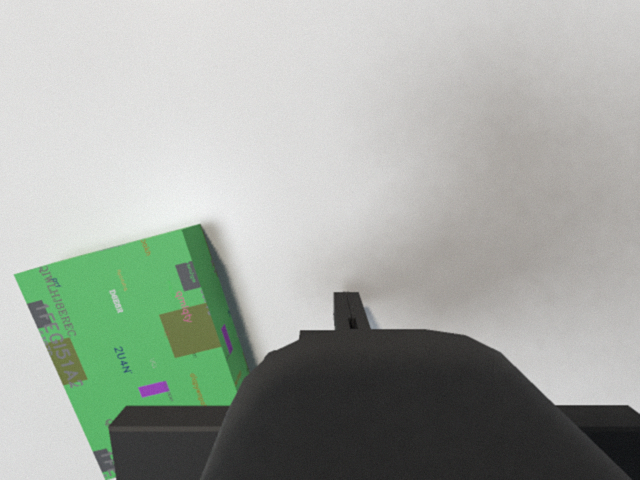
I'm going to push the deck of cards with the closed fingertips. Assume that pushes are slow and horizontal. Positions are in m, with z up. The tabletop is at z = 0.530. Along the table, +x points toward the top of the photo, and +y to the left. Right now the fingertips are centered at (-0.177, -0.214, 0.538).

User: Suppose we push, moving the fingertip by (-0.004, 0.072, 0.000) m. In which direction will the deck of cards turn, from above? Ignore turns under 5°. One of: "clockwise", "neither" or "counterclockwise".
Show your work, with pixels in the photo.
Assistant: The push goes from (345, 302) to (171, 312).
In the photo, it goes mostly left.
The center of mass is at (152, 352).
The push's line passes above the center of mass.
Pushing left, above the center of mass, turns it counterclockwise.
Answer: counterclockwise
